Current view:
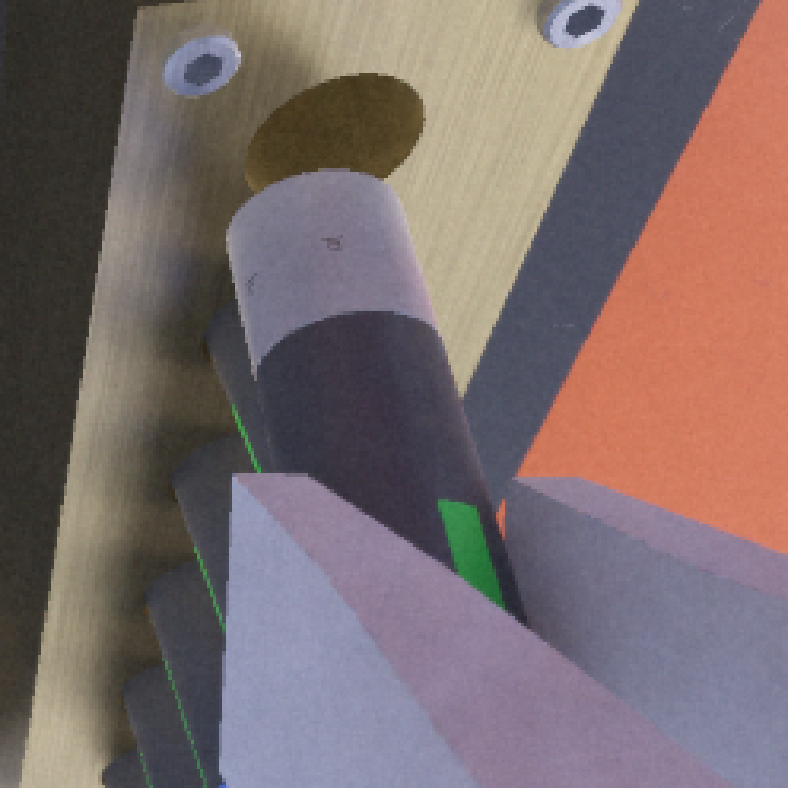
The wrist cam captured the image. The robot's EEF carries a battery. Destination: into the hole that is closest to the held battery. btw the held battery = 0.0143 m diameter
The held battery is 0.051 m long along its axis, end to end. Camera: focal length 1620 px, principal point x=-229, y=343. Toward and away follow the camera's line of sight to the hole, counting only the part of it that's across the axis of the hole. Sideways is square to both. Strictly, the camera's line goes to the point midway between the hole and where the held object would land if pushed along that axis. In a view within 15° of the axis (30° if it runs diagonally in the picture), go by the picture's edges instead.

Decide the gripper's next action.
Swing the battery's tail end 8° right, pivoting on its tip. Shift the battery 4 mm right. Then slide it straight in.
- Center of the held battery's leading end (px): x=312, y=225
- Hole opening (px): x=334, y=143
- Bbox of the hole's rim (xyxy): [244, 73, 424, 208]
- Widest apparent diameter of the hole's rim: 192 px
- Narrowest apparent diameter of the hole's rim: 117 px
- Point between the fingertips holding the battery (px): x=398, y=626
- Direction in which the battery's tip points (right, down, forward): [0.01, -0.79, 0.61]
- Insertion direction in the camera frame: [-0.13, -0.76, 0.64]
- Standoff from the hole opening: 7 mm
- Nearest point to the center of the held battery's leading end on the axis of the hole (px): x=364, y=202
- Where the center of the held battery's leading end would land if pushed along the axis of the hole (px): x=284, y=166
